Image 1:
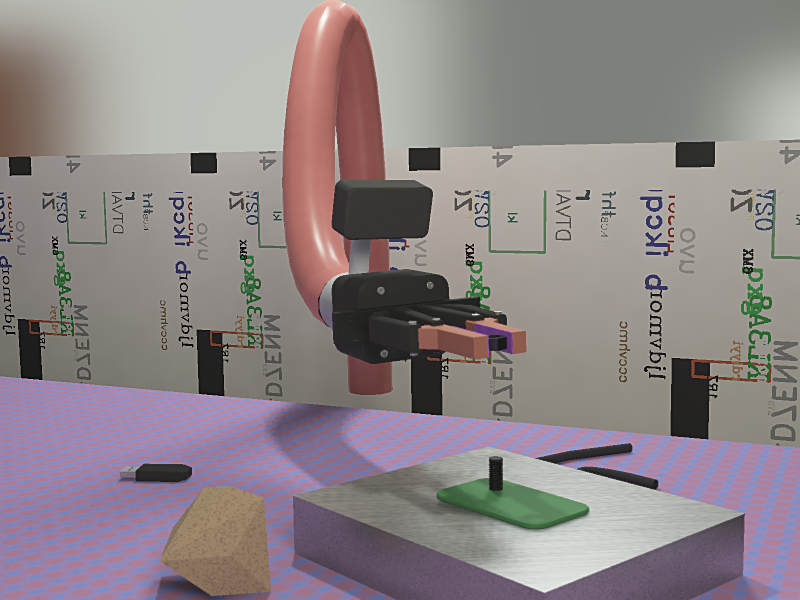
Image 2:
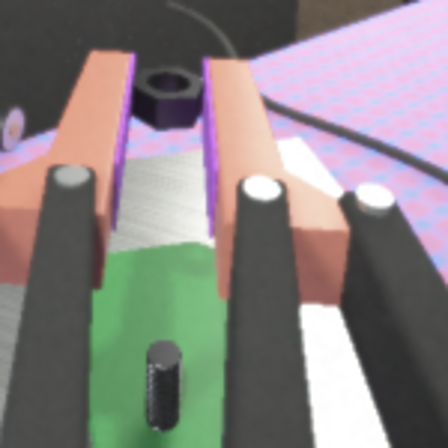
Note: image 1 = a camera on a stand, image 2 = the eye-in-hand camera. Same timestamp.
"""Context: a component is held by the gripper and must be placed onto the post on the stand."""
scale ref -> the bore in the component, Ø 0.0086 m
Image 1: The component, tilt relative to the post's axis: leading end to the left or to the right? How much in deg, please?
right, 2°

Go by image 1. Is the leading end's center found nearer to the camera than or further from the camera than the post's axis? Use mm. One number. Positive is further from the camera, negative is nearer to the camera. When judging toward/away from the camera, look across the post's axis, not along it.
3.1

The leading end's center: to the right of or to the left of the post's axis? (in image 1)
left

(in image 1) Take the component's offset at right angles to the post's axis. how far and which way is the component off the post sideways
1.0 mm left

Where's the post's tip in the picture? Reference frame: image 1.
(495, 457)

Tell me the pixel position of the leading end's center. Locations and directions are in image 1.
(493, 348)

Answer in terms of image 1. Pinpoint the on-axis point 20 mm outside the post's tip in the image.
(495, 421)

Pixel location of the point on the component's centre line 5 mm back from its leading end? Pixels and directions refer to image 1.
(493, 339)

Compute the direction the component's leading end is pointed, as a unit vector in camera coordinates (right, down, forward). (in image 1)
[0.05, 0.99, 0.14]

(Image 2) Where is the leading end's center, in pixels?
(166, 114)

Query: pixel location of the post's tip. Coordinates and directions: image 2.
(164, 353)

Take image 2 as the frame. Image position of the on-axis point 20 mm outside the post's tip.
(166, 274)

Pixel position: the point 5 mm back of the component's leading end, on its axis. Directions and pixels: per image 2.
(168, 90)

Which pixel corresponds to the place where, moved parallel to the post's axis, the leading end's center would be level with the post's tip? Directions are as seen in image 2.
(160, 365)

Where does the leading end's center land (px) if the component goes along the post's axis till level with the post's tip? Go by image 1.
(493, 456)
